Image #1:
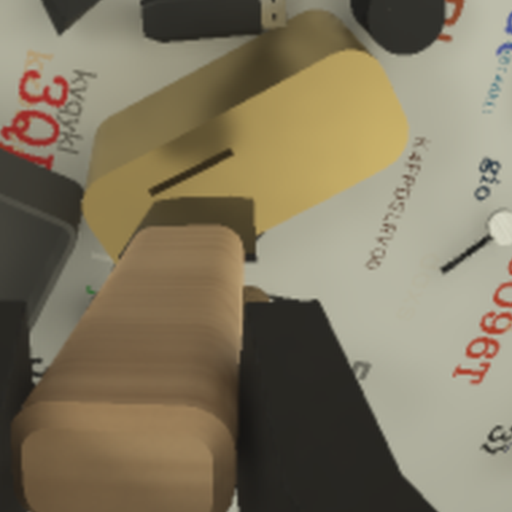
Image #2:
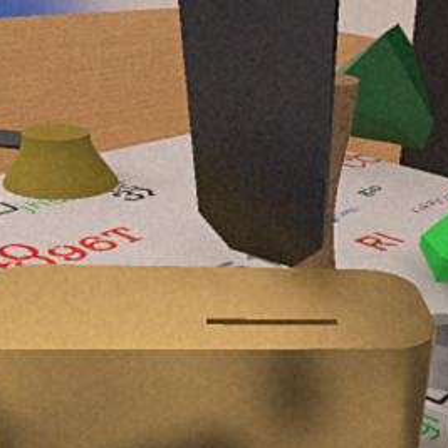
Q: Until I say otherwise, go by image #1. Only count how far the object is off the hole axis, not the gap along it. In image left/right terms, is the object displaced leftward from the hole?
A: No
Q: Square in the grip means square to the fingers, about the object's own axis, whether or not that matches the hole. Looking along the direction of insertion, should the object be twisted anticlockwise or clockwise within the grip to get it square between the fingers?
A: clockwise
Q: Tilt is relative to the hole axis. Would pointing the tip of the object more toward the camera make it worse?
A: No
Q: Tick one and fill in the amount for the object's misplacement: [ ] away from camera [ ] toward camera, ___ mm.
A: Away from camera, 2 mm
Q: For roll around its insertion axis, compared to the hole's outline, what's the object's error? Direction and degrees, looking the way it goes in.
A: Clockwise 26.6°
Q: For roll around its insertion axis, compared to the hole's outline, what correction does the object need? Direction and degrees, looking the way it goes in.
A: Counterclockwise 26.6°
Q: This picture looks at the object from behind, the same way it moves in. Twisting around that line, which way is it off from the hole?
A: Clockwise.
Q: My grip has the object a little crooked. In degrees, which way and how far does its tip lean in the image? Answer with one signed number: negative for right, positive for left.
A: -4.5°
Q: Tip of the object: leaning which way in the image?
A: Right
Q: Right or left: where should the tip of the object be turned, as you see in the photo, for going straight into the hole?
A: left
